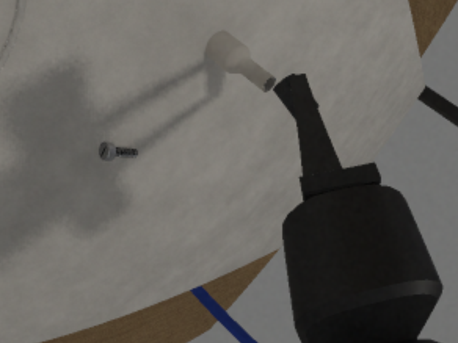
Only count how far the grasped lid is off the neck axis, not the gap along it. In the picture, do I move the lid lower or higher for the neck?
Move it lower in the picture.
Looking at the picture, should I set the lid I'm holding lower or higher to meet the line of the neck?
lower
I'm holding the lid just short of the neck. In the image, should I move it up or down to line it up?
down
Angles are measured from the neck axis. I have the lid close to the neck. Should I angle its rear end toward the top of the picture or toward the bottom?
Top
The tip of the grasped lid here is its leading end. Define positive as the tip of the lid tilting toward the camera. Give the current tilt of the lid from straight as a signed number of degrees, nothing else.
15
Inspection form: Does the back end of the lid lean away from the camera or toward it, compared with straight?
The back end leans 15° away from the camera.
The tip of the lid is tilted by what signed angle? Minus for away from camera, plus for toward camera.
+15°
